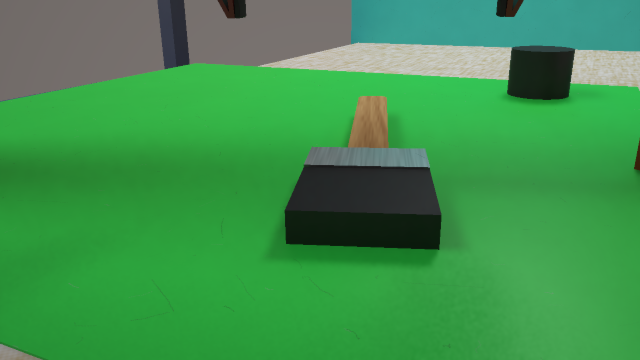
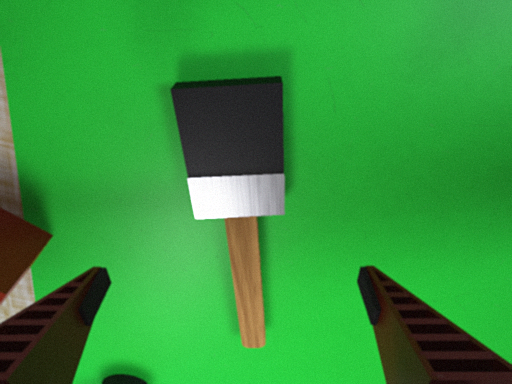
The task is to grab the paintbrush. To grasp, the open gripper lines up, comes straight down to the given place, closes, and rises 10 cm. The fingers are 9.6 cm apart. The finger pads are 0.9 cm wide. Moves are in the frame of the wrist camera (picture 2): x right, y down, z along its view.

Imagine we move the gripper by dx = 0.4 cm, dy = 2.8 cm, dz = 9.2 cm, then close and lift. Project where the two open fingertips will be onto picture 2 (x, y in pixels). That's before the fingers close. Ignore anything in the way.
[177, 281] and [320, 280]

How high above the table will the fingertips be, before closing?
0.7 cm

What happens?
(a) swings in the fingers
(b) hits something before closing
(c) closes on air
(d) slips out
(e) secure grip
e

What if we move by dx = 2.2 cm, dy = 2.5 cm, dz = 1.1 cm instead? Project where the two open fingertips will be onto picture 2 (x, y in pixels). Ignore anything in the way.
[173, 326] and [402, 326]

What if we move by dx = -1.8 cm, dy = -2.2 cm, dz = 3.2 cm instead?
[102, 211] and [300, 210]

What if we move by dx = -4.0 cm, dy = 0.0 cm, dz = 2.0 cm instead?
[39, 263] and [253, 262]

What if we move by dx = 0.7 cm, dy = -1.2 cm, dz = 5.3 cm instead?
[165, 227] and [340, 226]
